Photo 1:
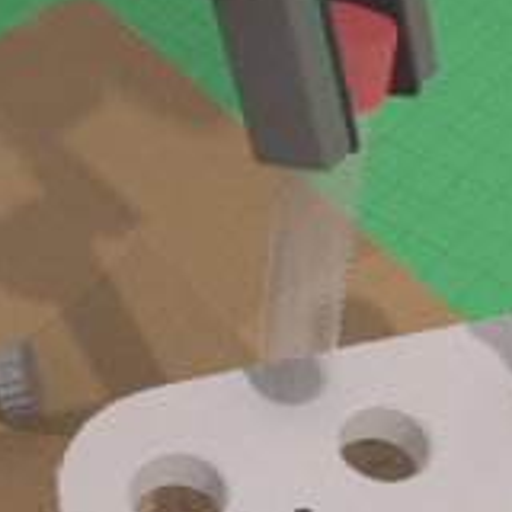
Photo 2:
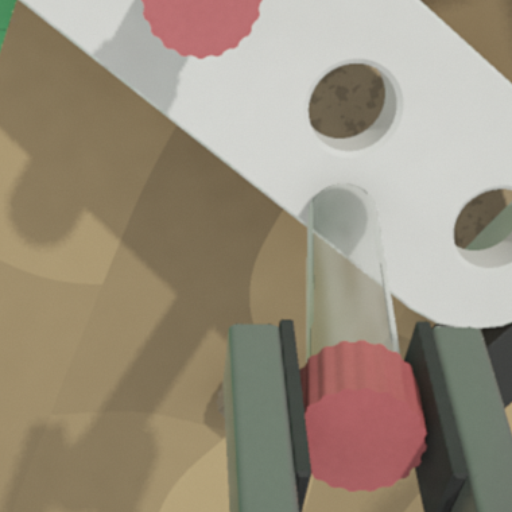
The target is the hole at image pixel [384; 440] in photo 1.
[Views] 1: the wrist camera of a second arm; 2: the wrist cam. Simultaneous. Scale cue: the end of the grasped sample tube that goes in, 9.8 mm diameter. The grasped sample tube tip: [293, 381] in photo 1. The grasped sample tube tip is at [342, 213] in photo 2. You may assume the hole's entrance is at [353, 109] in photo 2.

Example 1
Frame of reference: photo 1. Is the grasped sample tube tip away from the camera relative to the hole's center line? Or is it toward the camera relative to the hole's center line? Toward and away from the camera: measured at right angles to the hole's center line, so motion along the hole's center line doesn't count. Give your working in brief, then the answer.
Photo 1: tip at [293, 381], hole at [384, 440]
Photo 2: tip at [342, 213], hole at [353, 109]
Let g be the gap along the axis, d the offset away from photo 1's camera, and s the offset to the right in photo 1
s ≈ -13.4 mm
In photo 1 it looks 4.2 mm out along the axis: 0.61 g + 0.79 d + 0.05 s = 4.2
In photo 2 it looks -10.5 mm across the axis (right is positive): -0.92 d + 0.4 s = -10.5
Solving: g = 0.7 mm, d = 5.6 mm
=> Away

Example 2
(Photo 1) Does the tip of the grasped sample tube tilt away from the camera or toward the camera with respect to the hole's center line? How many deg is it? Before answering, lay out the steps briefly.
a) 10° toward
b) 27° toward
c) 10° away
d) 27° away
Tip at [293, 381]
50 mm back along its center line: [339, 36]
If it were straight, that would be at [350, 77]
The difference has a component of 44.0 px away from the camera
At about 5.33 px/mm, that's 44.0 / 5.33 = 8.3 mm
Its rear end leans asin(8.3 / 50) = 10° that way, so its tip points toward the camera
=> a

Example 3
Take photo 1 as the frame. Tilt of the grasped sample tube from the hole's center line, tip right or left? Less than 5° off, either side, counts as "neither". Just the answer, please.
neither
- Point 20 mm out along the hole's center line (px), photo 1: [413, 340]
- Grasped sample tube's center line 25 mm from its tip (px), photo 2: [348, 300]
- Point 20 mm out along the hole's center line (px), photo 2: [386, 146]
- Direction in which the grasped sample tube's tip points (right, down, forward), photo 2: [0.13, -0.49, 0.86]
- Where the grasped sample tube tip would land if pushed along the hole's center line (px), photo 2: [340, 210]
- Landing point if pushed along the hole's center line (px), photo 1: [293, 385]

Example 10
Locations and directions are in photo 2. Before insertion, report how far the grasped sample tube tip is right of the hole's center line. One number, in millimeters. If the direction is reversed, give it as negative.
-0.6

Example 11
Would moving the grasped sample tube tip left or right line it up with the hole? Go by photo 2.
Right
